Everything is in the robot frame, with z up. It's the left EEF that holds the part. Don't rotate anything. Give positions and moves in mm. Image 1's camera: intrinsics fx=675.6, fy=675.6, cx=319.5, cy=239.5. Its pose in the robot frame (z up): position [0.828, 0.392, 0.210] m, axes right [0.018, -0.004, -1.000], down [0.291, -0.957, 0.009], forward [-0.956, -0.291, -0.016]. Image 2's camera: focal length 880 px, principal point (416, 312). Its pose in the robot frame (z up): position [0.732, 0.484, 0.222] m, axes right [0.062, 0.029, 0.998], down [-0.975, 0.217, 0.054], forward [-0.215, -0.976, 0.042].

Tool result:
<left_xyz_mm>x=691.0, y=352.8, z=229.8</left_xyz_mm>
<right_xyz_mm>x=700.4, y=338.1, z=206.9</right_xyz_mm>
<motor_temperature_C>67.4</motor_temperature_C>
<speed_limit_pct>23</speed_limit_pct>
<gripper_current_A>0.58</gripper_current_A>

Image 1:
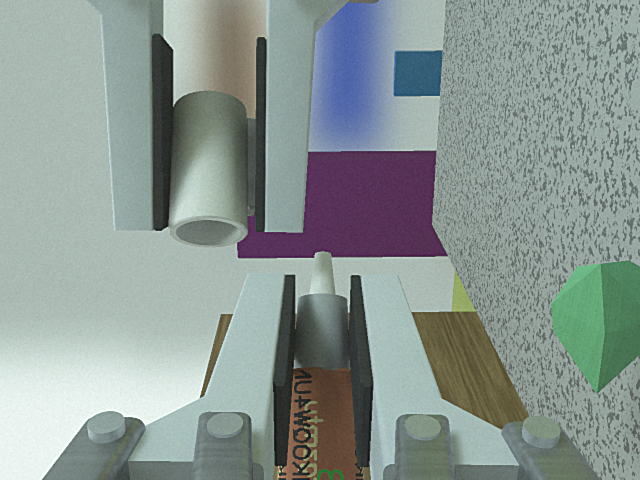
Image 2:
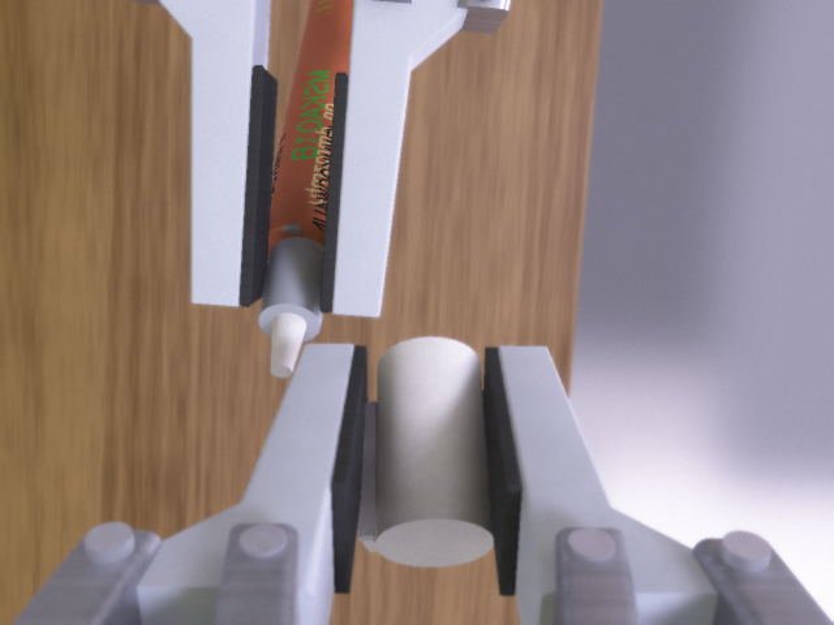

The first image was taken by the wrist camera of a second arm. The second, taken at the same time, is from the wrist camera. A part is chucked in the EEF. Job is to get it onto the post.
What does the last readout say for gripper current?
0.58 A

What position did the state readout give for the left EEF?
x=691.0, y=352.8, z=229.8

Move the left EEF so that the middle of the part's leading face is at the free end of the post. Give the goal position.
x=687.1, y=346.8, z=206.3

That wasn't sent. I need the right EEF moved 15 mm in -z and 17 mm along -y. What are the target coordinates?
x=700.4, y=321.1, z=191.9
